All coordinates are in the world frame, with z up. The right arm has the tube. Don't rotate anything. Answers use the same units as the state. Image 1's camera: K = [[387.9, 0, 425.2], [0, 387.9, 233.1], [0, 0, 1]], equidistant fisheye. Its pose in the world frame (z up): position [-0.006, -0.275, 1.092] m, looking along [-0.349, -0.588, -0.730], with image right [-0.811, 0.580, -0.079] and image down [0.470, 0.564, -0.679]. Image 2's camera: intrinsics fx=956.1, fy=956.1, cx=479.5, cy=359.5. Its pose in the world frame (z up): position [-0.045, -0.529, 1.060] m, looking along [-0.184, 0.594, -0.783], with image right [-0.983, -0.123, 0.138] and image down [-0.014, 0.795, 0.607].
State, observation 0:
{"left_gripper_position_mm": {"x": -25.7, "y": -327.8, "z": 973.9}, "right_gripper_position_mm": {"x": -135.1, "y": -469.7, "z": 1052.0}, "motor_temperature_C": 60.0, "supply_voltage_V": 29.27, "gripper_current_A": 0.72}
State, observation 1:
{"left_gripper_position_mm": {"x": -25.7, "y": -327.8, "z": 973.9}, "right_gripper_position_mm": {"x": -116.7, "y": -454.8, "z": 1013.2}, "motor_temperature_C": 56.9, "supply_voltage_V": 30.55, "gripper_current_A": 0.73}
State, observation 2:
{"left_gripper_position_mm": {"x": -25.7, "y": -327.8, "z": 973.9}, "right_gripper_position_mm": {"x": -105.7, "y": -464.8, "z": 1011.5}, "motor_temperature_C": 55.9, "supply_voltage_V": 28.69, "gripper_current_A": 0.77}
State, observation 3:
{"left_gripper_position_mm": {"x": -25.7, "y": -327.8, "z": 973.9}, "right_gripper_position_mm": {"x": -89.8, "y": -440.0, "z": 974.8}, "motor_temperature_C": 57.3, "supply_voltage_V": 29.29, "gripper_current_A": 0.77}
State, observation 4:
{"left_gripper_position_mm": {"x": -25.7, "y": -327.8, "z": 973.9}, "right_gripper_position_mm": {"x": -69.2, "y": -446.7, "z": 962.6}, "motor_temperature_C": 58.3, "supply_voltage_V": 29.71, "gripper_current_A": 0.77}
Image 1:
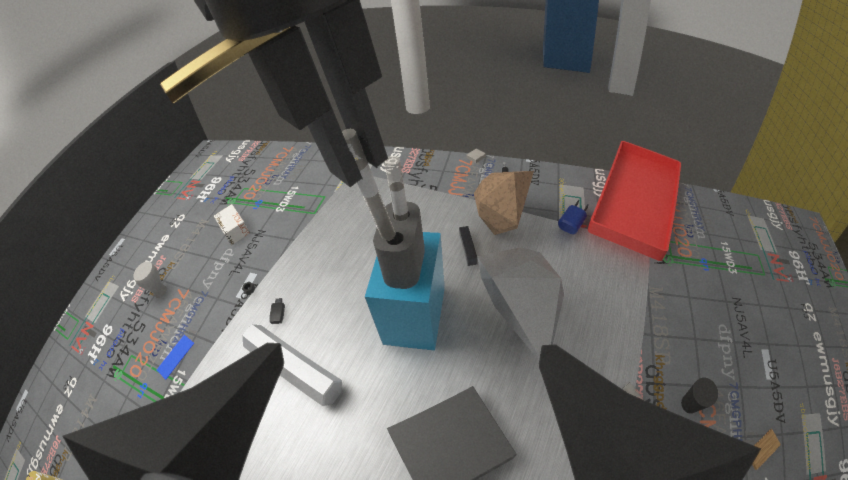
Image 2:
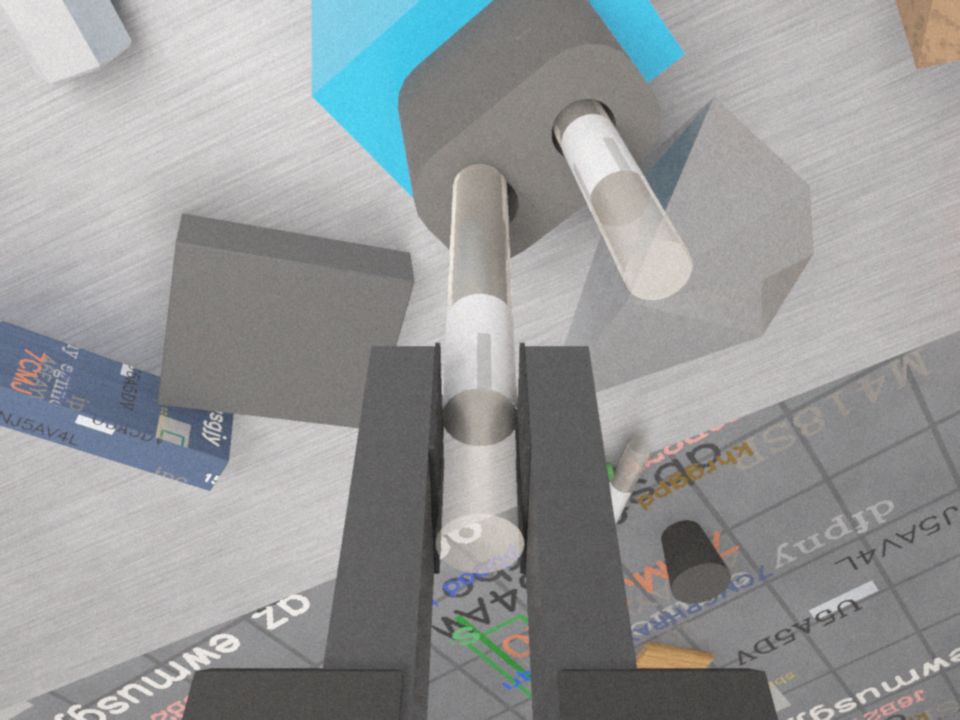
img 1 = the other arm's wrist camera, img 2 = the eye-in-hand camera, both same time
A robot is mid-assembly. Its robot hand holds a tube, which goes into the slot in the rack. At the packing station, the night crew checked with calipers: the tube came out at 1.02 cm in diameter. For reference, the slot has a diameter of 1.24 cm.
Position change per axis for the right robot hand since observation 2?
{"x": 36.5, "y": 18.1, "z": -48.9}
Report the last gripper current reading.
0.77 A
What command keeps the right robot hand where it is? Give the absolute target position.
{"x": -69.2, "y": -446.7, "z": 962.6}
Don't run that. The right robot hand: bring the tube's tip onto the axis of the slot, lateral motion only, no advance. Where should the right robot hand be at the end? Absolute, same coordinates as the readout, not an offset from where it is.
{"x": -71.3, "y": -442.1, "z": 962.6}
